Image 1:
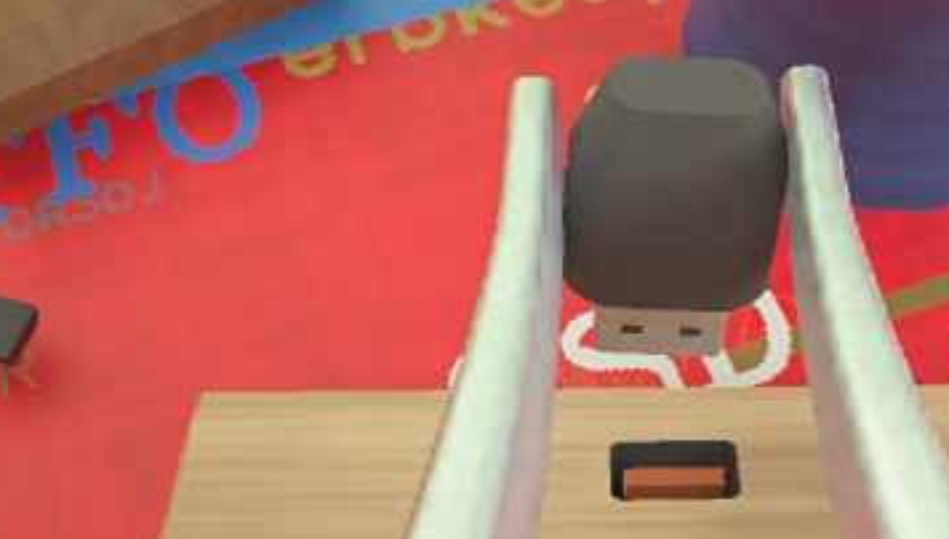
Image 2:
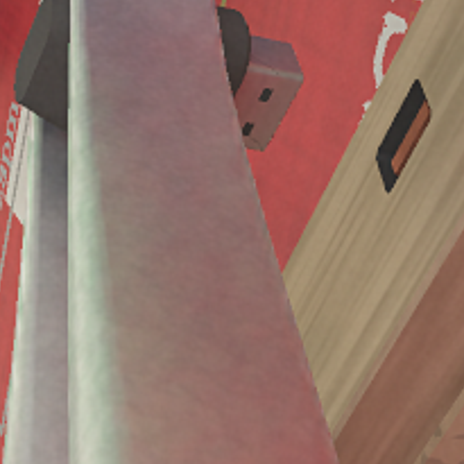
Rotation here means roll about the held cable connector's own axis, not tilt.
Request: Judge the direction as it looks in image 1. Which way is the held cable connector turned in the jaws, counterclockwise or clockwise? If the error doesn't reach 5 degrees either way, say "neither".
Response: neither
